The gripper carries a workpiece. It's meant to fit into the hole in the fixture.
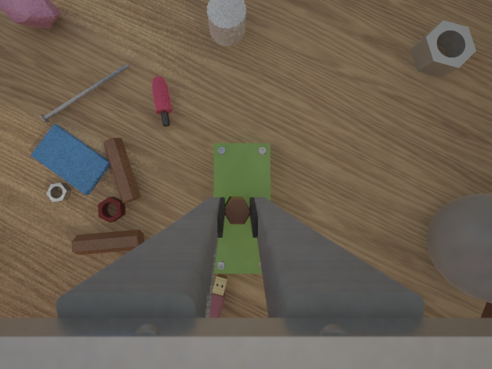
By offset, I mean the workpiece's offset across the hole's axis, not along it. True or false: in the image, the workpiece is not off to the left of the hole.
True
